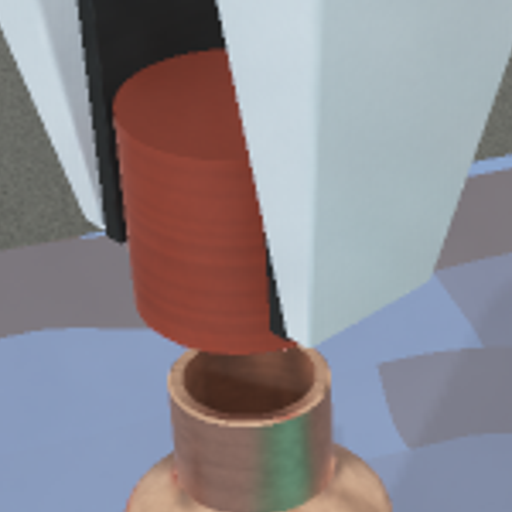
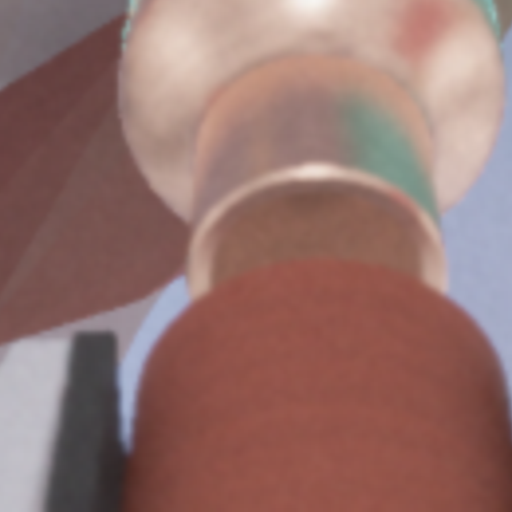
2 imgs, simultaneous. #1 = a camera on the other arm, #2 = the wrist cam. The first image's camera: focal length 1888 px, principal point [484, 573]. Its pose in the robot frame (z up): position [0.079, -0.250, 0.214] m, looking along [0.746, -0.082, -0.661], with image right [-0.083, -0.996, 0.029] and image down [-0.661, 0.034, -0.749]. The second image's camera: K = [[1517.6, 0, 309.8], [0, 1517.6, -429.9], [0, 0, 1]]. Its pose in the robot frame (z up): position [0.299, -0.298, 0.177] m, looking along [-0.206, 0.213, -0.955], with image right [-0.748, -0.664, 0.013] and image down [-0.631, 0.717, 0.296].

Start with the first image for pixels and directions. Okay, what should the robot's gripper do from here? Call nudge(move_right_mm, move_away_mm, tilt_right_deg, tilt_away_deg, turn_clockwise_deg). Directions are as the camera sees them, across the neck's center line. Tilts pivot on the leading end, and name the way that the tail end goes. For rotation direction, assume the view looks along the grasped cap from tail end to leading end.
nudge(-0.1, 0.1, 0, 0, 0)
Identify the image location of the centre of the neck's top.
[249, 375]
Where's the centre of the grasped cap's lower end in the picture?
[244, 294]
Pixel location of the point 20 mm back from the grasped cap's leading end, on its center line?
[233, 120]
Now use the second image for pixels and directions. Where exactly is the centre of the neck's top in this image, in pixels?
[316, 281]
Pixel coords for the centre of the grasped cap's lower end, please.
[322, 409]
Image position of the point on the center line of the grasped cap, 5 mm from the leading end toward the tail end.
[323, 481]
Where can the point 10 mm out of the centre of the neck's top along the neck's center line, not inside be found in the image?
[319, 403]
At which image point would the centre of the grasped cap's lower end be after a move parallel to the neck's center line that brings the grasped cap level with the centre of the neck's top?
[318, 281]
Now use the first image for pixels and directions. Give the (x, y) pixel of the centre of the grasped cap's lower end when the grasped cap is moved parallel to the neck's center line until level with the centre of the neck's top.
[250, 375]
